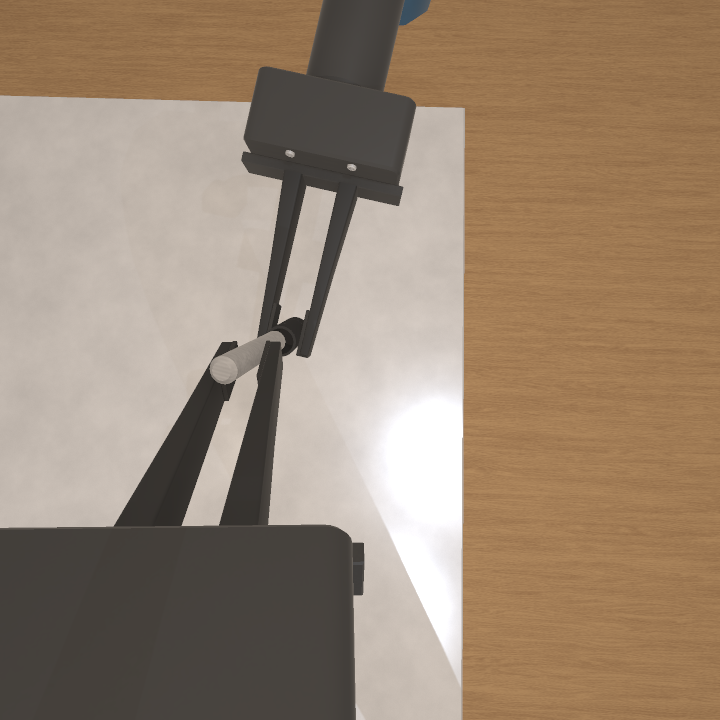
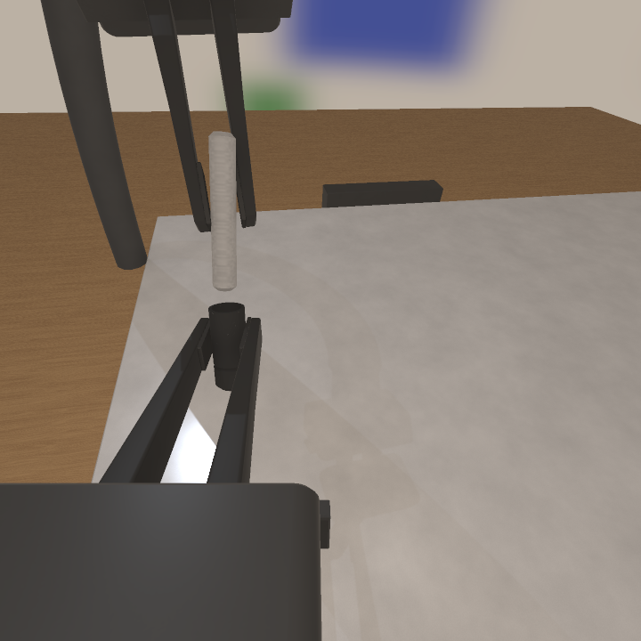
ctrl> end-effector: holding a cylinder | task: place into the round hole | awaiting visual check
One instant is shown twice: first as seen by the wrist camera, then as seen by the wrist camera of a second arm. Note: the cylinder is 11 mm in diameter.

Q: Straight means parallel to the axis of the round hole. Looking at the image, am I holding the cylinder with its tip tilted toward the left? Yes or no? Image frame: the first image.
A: No
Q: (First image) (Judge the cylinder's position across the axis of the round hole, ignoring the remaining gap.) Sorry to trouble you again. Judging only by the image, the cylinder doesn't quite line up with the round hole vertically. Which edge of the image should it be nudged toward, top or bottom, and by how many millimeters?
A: Bottom, 2 mm
